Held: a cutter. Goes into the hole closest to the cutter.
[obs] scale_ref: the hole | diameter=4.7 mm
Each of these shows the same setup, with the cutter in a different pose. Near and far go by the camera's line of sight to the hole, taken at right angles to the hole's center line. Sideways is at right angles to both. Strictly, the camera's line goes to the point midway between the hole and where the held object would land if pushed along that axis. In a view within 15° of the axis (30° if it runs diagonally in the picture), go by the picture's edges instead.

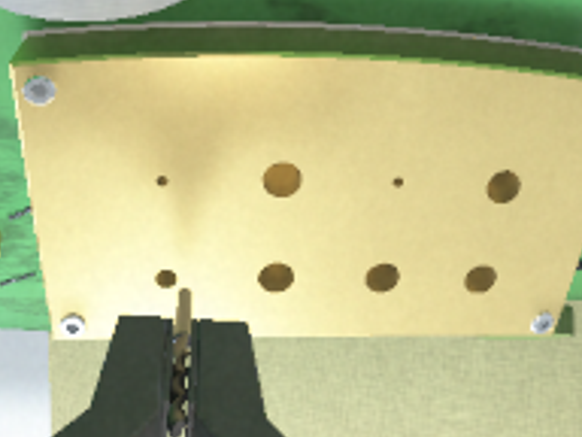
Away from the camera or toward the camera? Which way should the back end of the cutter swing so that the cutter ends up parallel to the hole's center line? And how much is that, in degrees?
Away, 19°

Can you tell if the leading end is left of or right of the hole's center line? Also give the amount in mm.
Right, 4.1 mm

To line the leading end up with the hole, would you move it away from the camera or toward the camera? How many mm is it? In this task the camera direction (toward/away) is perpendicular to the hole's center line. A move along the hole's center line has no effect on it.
Away, 0.7 mm

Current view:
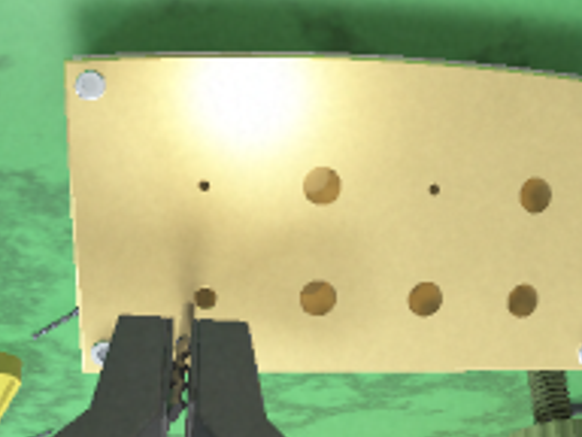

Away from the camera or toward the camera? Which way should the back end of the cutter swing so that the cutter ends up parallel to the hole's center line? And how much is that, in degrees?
Away, 6°

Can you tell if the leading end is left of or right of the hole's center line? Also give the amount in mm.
Left, 3.5 mm

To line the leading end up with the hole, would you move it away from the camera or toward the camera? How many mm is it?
Toward, 2.3 mm

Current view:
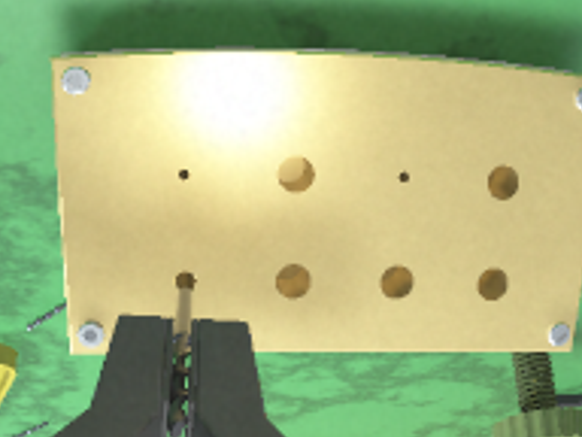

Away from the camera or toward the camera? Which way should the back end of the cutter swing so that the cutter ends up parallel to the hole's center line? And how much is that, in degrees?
0°

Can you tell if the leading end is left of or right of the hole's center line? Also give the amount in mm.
0.0 mm

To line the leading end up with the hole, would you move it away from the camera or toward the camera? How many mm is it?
0.0 mm

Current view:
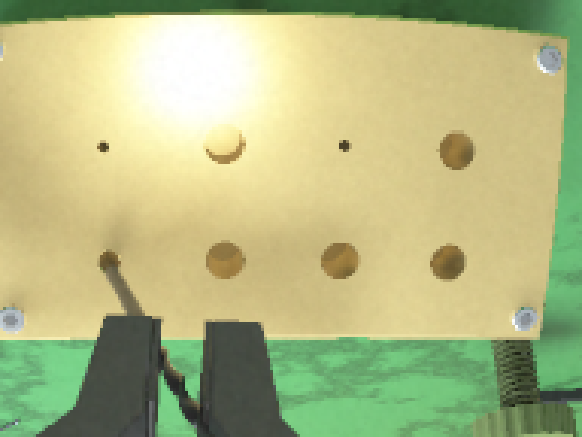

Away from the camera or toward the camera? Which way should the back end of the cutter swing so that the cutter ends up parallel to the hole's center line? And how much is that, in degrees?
Toward, 1°

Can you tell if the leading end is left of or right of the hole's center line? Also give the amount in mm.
Right, 1.3 mm

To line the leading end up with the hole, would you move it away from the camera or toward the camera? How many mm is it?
Toward, 1.3 mm

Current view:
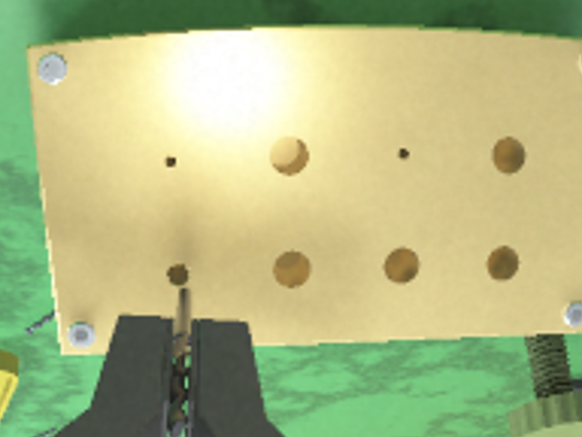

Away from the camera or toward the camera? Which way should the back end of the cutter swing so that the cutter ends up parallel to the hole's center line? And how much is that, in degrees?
0°

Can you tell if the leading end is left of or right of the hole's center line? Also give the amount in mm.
Right, 1.7 mm

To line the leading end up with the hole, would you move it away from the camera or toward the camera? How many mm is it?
Toward, 3.7 mm

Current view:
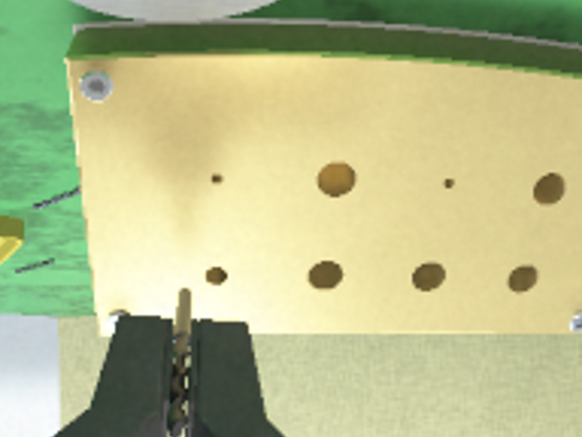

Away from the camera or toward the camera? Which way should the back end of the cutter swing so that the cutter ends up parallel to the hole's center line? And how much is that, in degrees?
Away, 20°

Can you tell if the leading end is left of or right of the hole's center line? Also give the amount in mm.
Left, 6.7 mm

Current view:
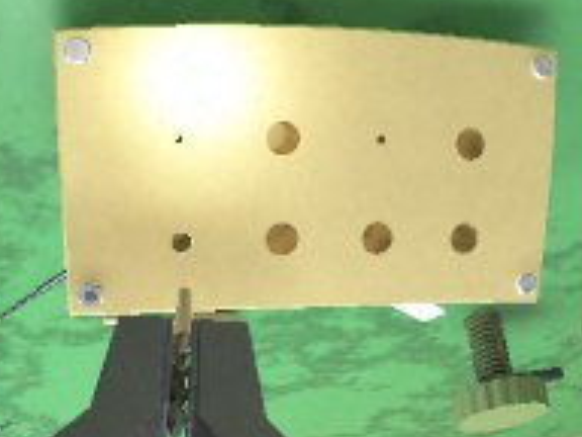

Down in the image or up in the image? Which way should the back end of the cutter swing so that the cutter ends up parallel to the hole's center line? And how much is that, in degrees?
Up, 1°

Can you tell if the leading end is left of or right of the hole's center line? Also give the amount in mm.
Left, 0.6 mm

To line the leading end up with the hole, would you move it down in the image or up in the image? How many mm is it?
Up, 7.0 mm

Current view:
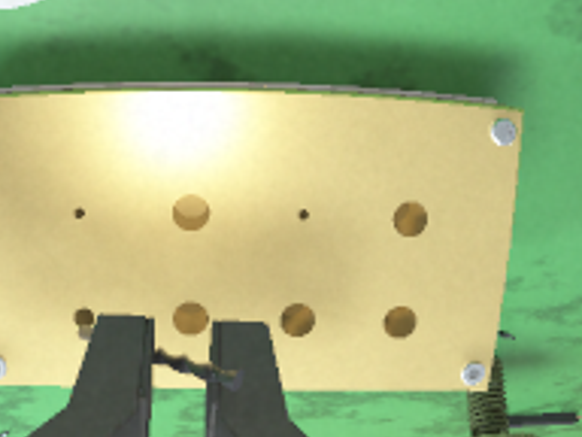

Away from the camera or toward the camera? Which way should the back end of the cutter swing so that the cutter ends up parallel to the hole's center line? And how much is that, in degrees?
Away, 25°

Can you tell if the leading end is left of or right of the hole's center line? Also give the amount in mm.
Right, 1.3 mm

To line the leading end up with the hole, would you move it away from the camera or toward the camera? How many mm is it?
Away, 1.8 mm
